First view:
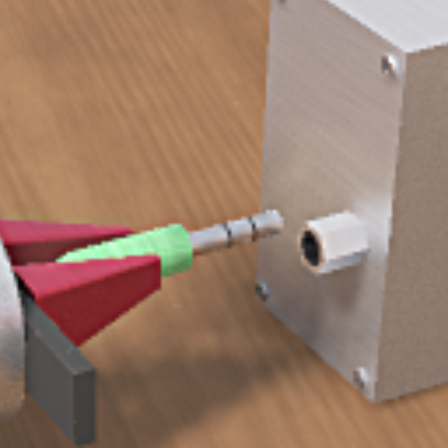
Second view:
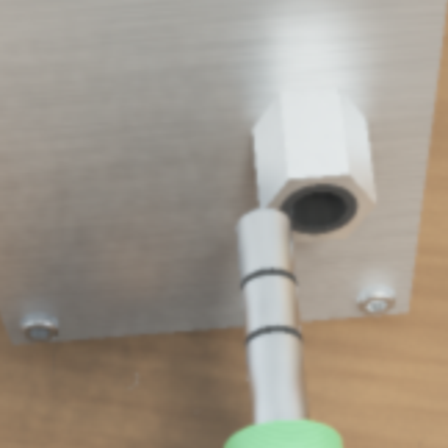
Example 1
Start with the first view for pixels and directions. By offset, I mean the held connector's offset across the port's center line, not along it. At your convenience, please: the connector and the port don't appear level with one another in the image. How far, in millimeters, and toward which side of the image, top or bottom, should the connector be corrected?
Toward the bottom, 9 mm
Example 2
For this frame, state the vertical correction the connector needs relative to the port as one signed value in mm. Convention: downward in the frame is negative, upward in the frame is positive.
-9 mm
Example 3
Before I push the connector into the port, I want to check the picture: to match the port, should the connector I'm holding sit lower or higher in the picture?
lower
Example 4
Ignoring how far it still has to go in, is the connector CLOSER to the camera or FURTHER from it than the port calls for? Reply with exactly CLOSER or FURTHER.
FURTHER
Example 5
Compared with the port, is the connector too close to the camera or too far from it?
Too far
